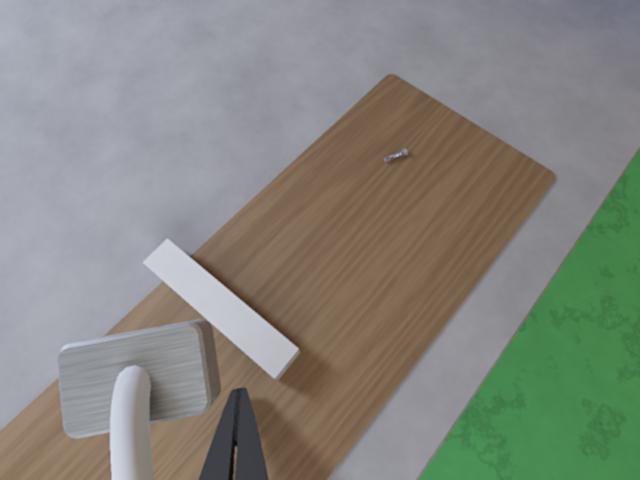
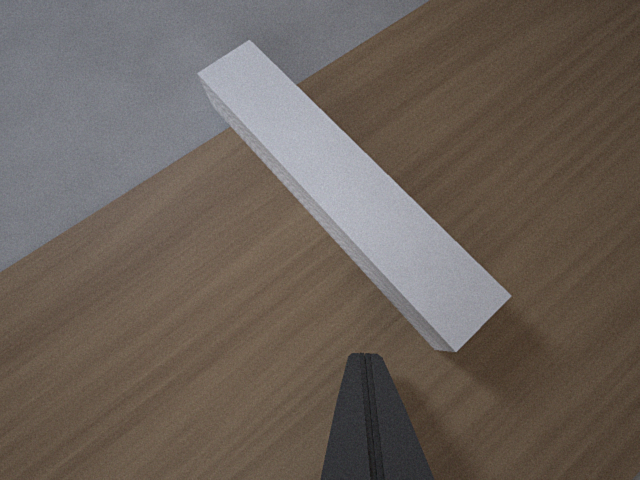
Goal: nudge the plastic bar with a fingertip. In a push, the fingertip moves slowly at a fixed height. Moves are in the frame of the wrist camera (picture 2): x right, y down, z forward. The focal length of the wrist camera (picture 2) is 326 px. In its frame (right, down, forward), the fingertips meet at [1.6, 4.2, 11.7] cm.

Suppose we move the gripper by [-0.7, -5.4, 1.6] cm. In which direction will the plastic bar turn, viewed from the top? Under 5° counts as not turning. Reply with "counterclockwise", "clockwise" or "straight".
counterclockwise

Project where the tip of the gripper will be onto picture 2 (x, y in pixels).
[341, 211]
